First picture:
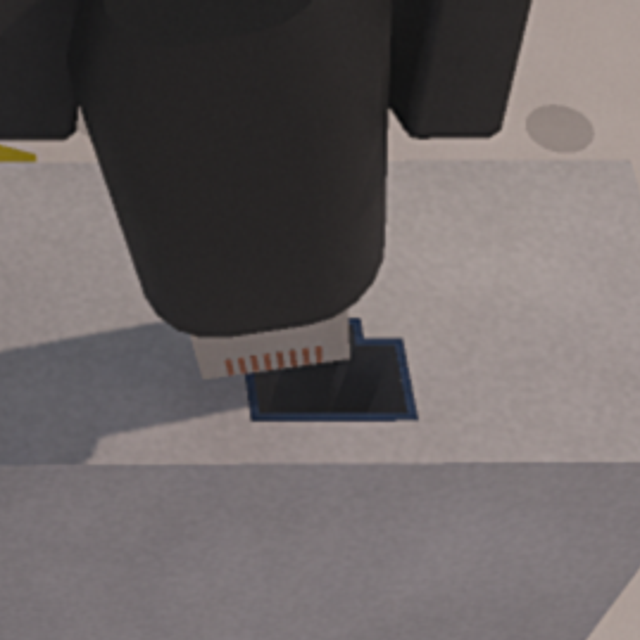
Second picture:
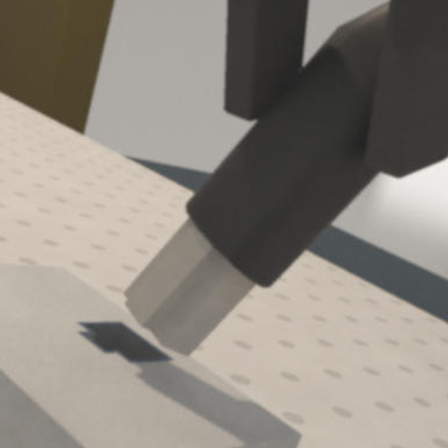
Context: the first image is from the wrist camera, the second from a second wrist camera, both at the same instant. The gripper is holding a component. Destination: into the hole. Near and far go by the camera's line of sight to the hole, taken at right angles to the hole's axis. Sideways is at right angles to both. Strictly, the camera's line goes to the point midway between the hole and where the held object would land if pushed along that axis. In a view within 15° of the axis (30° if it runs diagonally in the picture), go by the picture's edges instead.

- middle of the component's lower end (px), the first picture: [271, 331]
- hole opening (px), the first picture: [327, 379]
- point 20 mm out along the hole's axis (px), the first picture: [391, 202]
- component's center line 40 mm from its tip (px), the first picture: [232, 75]
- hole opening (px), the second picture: [125, 341]
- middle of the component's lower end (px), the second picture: [155, 325]
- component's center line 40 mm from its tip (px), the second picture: [357, 102]
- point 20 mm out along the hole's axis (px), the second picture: [161, 214]
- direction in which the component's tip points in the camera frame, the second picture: [-0.66, 0.68, 0.32]
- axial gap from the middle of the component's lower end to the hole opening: 5 mm
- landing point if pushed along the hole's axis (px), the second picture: [145, 358]
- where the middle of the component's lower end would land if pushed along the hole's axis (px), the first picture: [259, 374]
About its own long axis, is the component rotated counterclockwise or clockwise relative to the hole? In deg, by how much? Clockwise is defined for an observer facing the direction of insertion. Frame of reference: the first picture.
0°
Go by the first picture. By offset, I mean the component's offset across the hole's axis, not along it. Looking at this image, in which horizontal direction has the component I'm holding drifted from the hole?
To the left.
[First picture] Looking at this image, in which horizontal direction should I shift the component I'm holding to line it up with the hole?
To the right.
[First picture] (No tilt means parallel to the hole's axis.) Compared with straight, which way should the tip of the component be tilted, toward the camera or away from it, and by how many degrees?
Toward the camera, 23°
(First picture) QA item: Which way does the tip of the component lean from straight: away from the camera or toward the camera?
The tip leans 23° away from the camera.
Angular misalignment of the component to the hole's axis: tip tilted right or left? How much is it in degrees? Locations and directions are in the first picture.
right, 8°
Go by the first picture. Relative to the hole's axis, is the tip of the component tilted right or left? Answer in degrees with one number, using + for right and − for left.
8
